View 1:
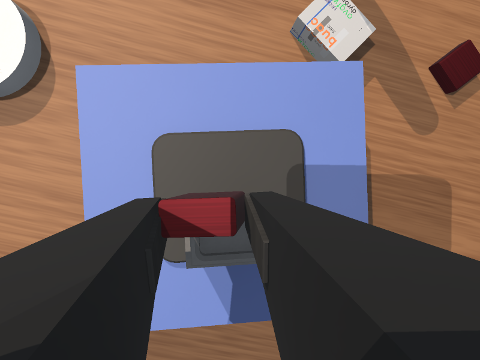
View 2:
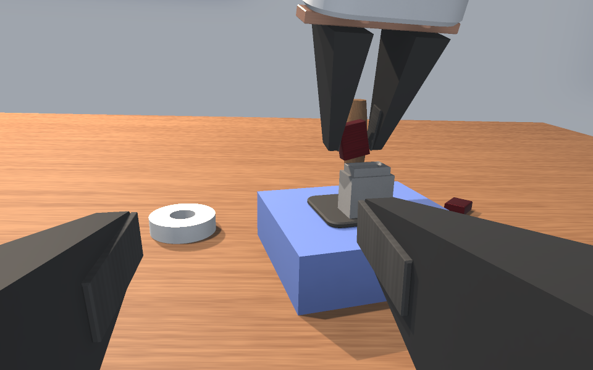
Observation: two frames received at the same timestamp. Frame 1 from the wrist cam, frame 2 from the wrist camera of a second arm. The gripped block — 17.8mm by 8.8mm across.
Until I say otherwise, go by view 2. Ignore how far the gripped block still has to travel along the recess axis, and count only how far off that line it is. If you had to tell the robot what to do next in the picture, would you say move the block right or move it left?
I'd say move it right.
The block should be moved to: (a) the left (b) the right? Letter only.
b
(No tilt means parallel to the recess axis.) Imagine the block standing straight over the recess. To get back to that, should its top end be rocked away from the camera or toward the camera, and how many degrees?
Away from the camera, 5 degrees.
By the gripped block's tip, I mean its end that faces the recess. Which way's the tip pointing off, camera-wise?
Away from the camera.
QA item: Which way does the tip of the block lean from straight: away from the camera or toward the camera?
The tip leans 5° away from the camera.
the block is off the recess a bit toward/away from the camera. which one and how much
away, 8 mm
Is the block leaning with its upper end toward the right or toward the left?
Its upper end is leaning toward the left.
